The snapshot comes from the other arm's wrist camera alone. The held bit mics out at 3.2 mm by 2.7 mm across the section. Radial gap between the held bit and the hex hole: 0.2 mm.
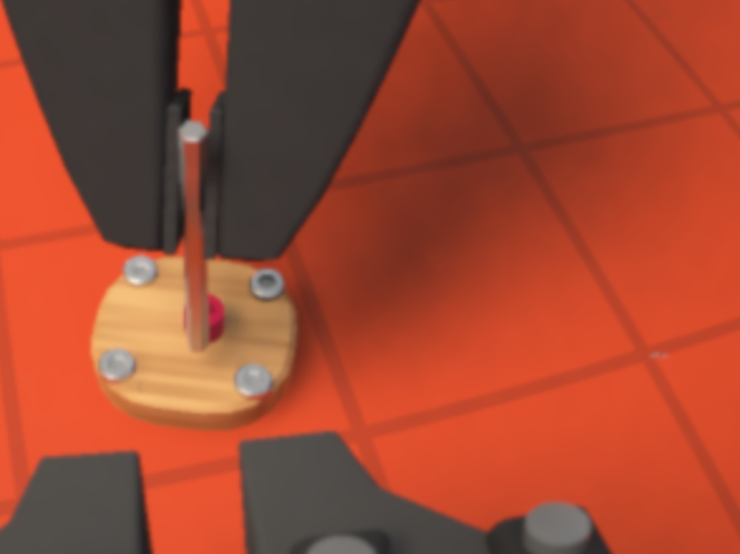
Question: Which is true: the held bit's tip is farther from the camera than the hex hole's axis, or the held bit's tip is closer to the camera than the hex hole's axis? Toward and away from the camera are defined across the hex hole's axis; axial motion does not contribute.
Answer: closer
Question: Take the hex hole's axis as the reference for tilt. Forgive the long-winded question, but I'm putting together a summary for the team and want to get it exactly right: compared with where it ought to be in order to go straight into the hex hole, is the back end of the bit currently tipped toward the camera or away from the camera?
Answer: Toward
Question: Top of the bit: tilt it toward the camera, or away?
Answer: Away
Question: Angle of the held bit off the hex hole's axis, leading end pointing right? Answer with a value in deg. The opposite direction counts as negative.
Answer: -1
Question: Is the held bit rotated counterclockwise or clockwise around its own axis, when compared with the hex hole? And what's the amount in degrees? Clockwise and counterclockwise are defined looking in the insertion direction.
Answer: Can't tell exactly from this view: probably between 22 degrees clockwise and 14 degrees counterclockwise. I'd look again from closer, or from another side.
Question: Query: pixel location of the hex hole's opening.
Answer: (203, 309)
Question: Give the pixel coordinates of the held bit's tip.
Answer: (197, 344)
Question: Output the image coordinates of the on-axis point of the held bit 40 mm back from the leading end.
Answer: (194, 176)
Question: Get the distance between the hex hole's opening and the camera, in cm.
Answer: 15.2 cm
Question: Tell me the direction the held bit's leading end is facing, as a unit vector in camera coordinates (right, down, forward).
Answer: [-0.02, 0.65, 0.76]
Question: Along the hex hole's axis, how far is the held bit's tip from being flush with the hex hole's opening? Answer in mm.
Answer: 1.2 mm
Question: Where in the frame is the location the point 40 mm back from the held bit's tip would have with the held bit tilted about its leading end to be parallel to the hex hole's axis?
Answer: (188, 147)
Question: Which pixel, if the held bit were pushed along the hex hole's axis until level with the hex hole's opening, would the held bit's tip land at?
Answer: (198, 349)
